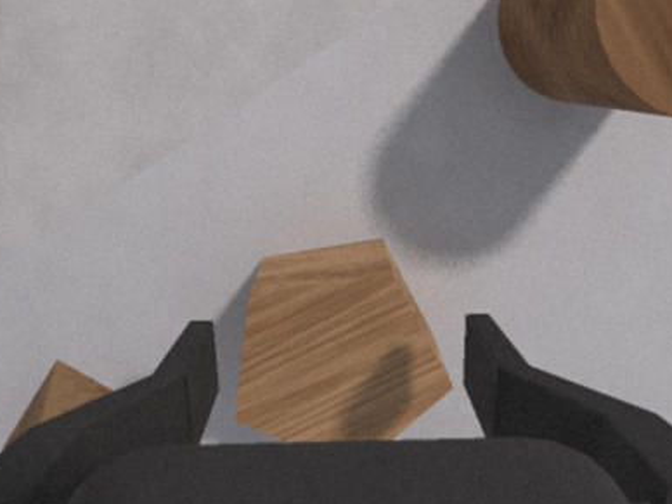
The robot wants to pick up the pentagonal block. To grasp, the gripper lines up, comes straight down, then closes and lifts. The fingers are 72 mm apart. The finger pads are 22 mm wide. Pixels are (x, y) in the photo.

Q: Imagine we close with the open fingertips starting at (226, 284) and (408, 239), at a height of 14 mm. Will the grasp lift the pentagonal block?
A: Yes
